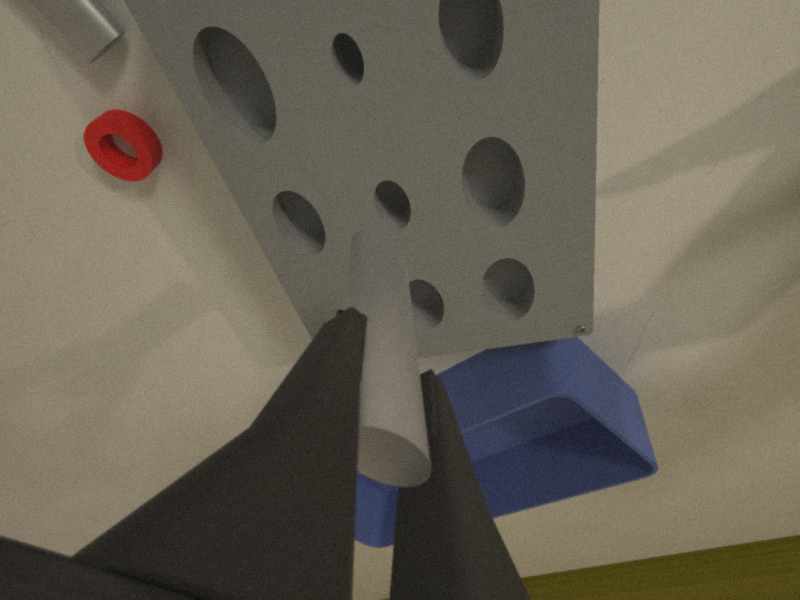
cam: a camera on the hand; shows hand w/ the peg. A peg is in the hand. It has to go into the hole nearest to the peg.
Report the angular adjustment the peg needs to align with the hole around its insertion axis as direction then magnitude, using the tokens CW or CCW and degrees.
CW 26

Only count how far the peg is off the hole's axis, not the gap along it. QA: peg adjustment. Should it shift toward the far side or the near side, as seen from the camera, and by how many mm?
Far side, 9.4 mm

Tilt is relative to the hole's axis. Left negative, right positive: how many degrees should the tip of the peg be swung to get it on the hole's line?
4°

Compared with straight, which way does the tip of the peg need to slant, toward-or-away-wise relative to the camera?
Toward the camera

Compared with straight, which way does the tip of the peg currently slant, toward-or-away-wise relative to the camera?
Away from the camera

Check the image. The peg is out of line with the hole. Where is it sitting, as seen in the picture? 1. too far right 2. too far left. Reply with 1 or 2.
2

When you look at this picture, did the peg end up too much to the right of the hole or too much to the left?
left
